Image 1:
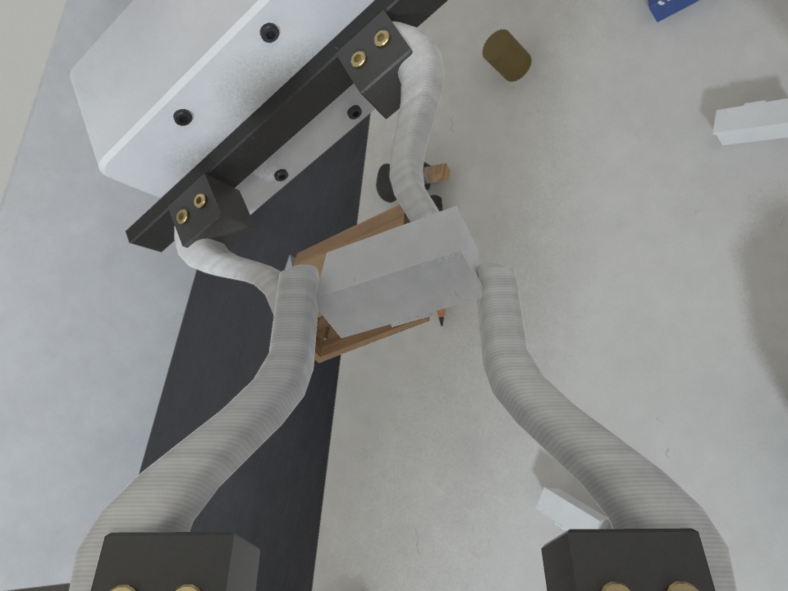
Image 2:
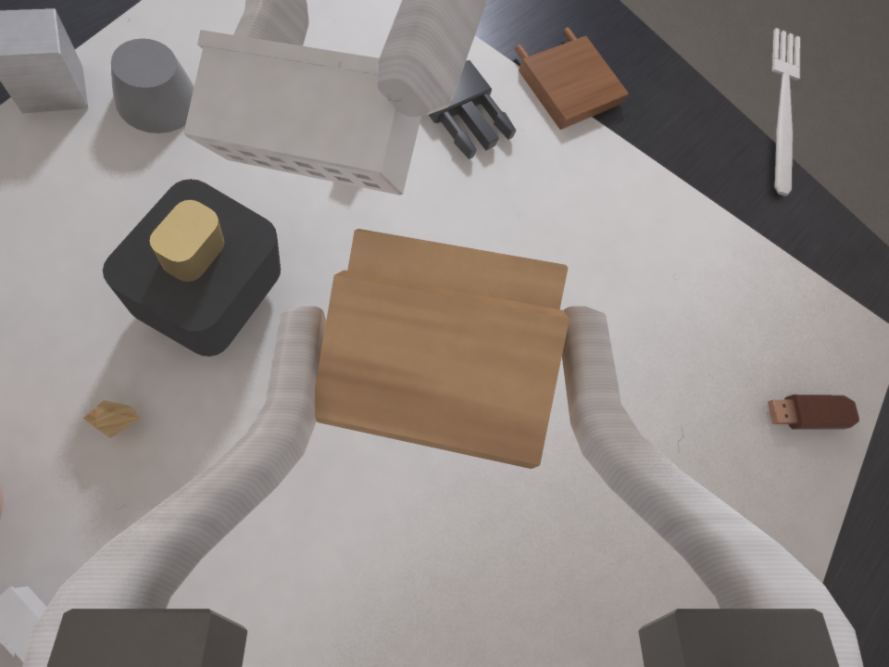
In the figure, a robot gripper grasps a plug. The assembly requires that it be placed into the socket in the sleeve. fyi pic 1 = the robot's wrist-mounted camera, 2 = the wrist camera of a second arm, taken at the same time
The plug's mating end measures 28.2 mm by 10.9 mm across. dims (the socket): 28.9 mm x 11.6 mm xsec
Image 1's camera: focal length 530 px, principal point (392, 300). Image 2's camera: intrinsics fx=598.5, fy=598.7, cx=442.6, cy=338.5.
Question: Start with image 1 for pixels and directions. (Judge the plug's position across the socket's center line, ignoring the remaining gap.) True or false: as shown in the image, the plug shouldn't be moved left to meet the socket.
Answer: False
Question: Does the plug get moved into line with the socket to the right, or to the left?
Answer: left
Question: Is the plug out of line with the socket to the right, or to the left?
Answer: right
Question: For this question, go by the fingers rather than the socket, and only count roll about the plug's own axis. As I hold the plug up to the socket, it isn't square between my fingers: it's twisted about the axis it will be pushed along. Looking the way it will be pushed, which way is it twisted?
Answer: Counterclockwise
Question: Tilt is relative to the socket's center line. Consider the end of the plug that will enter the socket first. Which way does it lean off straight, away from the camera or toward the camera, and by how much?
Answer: Toward the camera, 4°
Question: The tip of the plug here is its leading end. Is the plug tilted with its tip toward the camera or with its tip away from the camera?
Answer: It's tilted 4° with its tip toward the camera.
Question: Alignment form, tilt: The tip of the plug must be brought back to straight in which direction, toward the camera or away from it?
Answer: The tip must be brought back 4° away from the camera.
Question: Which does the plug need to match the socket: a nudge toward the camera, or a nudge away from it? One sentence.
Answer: It needs a nudge away from the camera.
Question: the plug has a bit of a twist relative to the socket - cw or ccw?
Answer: cw
